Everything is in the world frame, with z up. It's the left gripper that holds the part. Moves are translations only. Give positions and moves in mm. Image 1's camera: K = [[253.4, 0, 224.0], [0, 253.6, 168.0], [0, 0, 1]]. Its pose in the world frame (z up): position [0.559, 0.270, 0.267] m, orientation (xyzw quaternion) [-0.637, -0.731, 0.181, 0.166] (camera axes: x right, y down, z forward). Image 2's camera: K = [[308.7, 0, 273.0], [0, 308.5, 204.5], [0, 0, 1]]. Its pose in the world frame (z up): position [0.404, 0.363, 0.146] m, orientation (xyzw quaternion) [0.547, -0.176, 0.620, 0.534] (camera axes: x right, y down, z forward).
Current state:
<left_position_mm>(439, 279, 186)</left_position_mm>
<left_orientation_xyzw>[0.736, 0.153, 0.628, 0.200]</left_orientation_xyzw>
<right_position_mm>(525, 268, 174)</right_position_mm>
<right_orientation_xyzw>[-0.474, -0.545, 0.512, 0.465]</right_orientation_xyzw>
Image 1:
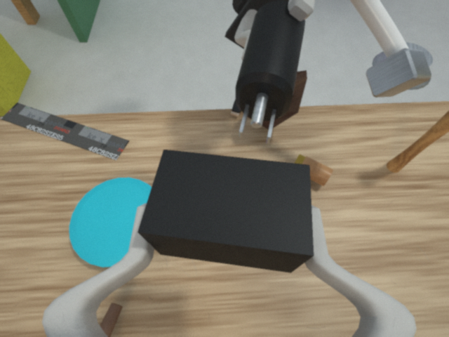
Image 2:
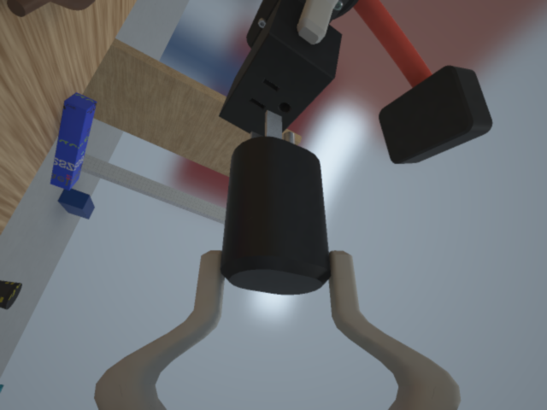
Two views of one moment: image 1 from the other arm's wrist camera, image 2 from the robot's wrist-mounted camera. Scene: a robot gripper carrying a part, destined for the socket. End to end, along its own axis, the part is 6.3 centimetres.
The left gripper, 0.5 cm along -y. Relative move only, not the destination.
(0, -5, 0)
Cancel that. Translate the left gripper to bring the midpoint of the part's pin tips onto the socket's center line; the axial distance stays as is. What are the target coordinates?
(439, 273, 183)
